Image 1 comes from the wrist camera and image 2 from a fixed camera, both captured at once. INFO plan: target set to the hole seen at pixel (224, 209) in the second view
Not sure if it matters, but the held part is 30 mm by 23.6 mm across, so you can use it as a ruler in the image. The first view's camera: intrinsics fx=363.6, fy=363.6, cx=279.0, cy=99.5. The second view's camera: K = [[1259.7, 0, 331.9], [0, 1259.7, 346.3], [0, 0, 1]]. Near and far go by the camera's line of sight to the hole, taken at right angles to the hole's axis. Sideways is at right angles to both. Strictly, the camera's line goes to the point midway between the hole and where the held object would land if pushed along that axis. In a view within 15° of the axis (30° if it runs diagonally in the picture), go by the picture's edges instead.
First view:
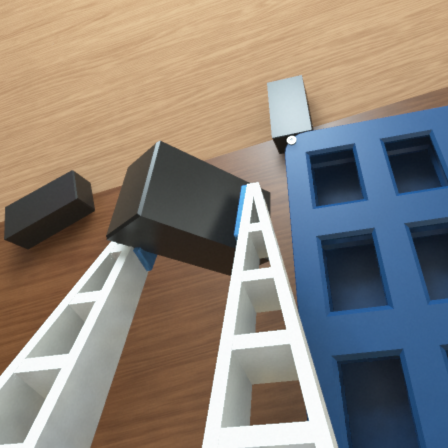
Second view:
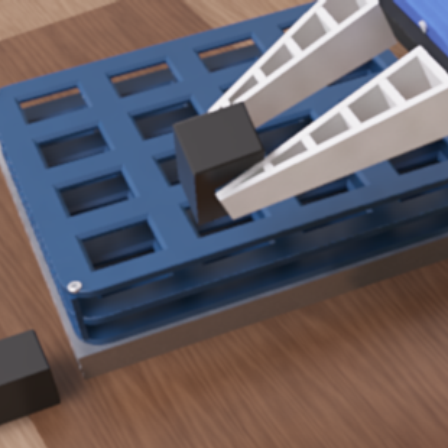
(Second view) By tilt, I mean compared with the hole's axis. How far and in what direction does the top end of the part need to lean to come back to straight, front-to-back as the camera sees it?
33° away from the camera

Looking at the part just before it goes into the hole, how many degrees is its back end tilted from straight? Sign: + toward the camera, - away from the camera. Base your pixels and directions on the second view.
+33°

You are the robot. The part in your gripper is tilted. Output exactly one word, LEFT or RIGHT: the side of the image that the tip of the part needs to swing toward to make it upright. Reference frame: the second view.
RIGHT

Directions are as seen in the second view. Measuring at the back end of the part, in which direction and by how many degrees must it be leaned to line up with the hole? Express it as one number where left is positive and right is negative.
+3°

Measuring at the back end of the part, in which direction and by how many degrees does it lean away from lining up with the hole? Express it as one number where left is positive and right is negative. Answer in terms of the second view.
-3°

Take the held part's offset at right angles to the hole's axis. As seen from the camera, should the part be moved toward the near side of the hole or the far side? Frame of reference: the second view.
far

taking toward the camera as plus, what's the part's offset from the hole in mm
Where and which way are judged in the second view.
+39 mm
